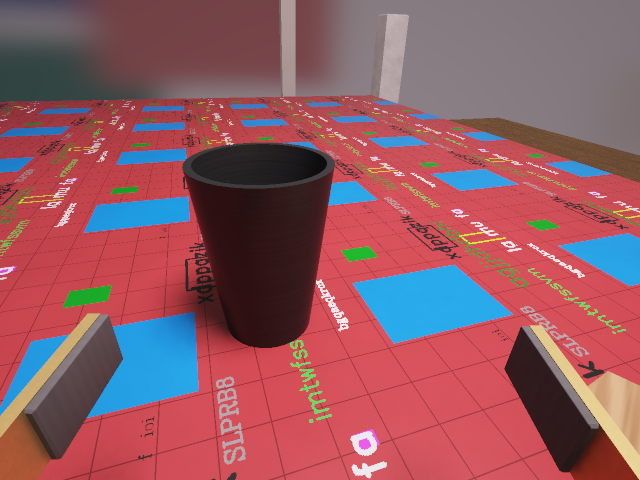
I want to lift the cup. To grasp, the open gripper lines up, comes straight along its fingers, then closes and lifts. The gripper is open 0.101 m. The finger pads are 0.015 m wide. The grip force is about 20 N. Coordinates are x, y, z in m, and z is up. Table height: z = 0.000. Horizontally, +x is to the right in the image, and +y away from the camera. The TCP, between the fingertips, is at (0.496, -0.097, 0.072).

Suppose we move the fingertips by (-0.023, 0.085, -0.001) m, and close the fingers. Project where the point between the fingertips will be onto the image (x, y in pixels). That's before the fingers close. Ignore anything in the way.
(266, 207)

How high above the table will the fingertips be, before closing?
0.071 m

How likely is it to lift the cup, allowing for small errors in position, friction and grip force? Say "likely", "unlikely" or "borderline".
likely

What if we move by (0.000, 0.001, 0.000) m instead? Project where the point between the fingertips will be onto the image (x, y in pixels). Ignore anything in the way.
(315, 339)

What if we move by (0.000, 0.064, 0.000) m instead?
(316, 227)

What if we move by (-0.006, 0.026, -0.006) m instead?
(296, 298)

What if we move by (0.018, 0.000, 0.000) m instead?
(385, 343)

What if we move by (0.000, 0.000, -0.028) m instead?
(312, 410)

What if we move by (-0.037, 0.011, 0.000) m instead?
(182, 311)

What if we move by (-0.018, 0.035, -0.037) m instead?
(268, 344)
